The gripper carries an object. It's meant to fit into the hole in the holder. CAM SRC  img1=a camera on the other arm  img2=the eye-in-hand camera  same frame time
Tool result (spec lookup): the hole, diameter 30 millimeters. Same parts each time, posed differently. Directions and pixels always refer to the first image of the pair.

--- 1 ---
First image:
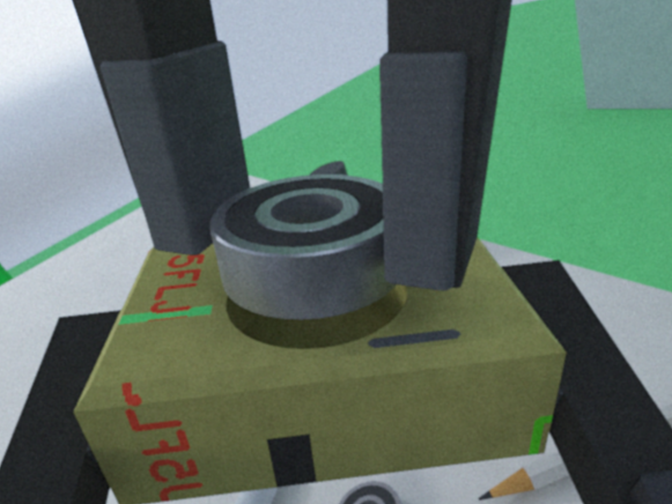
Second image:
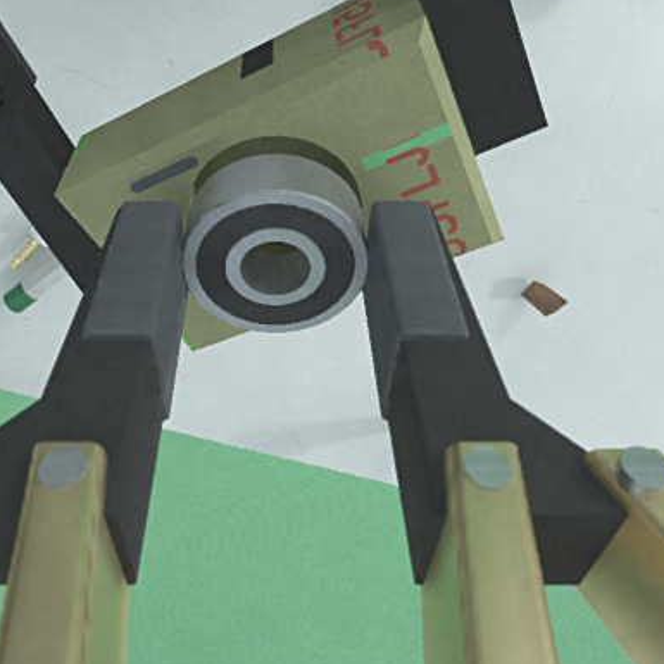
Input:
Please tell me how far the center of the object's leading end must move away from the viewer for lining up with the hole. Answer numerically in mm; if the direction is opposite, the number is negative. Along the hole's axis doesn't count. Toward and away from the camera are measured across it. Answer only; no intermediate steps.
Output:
0.0
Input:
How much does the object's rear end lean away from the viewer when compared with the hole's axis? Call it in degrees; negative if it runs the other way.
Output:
0
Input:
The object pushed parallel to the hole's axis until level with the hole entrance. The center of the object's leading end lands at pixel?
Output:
(316, 290)
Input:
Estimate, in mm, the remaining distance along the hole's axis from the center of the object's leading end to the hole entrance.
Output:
4.9 mm

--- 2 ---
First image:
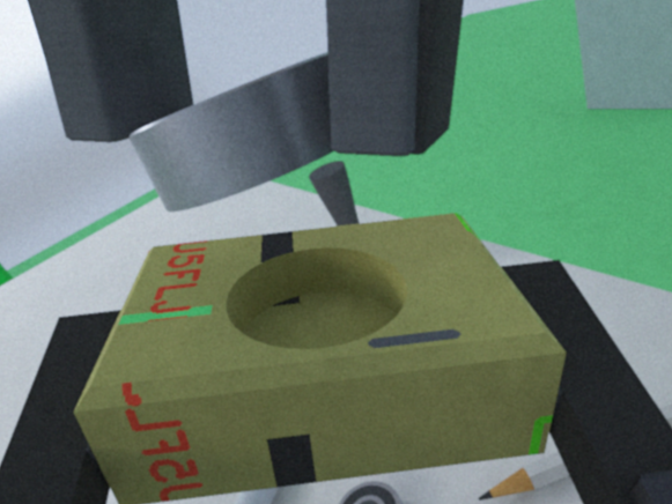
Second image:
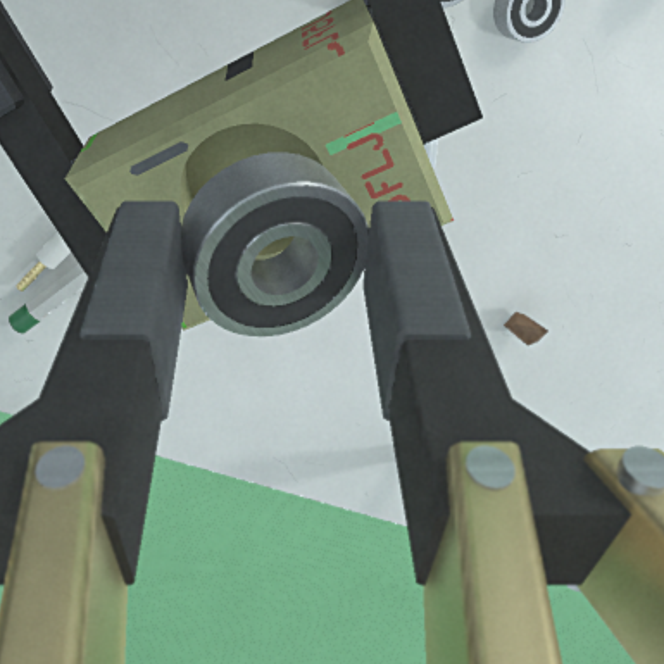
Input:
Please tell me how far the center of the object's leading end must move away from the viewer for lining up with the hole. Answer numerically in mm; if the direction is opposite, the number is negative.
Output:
3.5
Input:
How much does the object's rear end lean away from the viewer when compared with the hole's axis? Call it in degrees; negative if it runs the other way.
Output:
11
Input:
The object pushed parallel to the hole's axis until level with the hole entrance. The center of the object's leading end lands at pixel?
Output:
(288, 306)
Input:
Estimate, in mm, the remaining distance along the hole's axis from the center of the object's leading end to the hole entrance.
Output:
23.3 mm

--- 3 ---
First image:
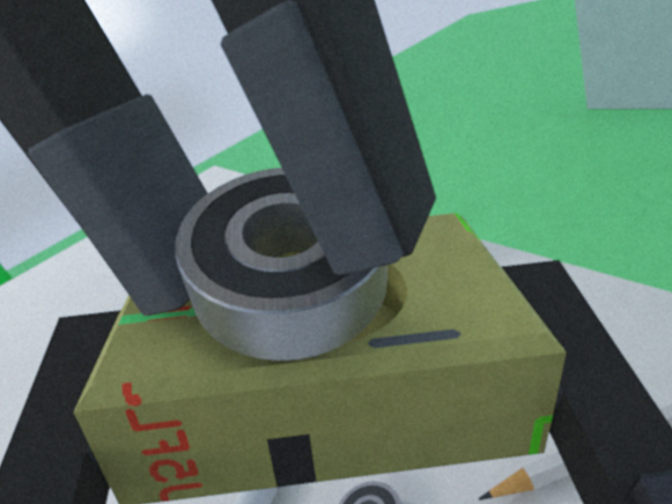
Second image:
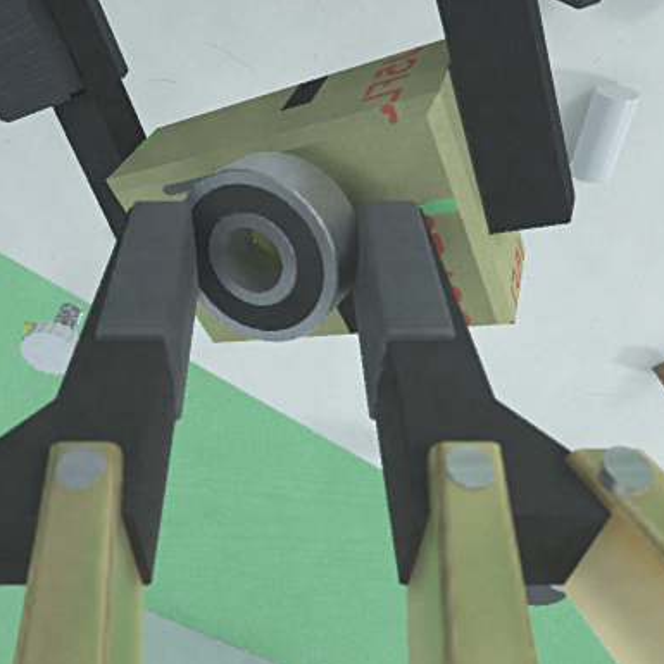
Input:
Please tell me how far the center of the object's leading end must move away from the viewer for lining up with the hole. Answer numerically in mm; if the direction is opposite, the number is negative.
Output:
5.0
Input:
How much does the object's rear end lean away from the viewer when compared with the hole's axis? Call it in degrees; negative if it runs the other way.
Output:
-16
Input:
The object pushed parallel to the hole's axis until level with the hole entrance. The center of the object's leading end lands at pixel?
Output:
(294, 311)
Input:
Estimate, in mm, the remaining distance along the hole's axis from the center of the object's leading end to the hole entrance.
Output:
6.1 mm
